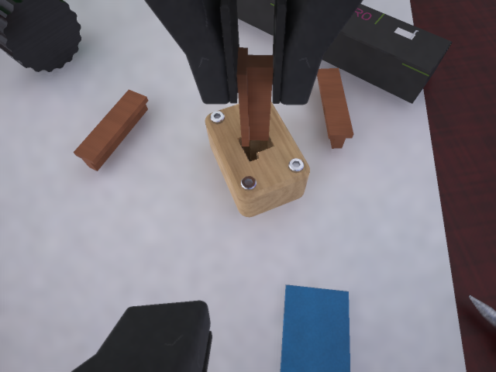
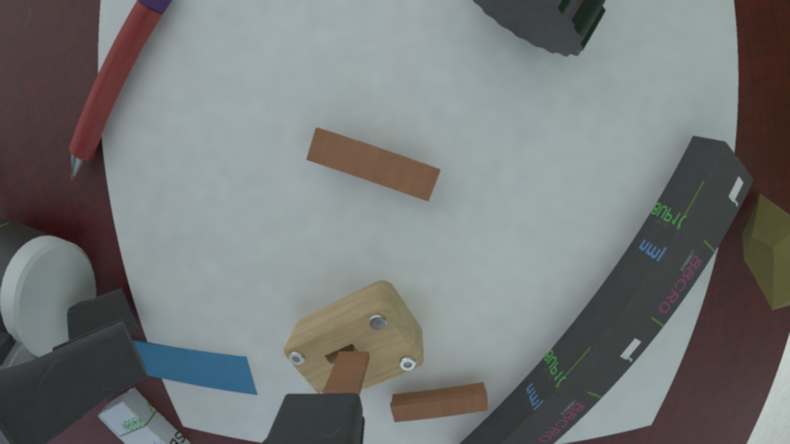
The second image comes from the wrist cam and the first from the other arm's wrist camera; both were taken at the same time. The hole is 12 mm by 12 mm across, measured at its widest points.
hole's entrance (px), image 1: (257, 144)
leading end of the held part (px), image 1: (255, 135)
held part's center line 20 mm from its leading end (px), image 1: (255, 104)
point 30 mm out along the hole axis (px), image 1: (257, 91)
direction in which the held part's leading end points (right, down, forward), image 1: [0.01, 0.40, 0.92]
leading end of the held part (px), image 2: (356, 363)
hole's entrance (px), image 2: (347, 362)
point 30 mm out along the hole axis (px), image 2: (332, 423)
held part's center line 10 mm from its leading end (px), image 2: (350, 382)
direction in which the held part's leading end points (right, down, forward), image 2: [0.11, -0.31, 0.95]
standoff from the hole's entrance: 1.8 mm
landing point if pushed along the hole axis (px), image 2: (356, 360)
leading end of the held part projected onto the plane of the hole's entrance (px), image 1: (255, 137)
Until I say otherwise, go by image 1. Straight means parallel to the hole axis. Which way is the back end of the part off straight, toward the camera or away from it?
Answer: Toward the camera, by 4°.
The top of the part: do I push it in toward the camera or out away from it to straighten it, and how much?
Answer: Out away from the camera, 4 degrees
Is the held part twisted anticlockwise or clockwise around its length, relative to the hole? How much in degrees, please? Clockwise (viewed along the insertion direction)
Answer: 24° clockwise
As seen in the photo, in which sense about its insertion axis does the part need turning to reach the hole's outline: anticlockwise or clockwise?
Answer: anticlockwise
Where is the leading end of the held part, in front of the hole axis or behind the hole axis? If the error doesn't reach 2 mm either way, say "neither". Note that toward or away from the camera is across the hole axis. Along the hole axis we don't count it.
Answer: behind
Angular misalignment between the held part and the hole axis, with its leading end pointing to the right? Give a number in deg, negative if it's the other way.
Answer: 0
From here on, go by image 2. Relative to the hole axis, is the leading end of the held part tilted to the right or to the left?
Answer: right
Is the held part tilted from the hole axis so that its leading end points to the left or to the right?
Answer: right
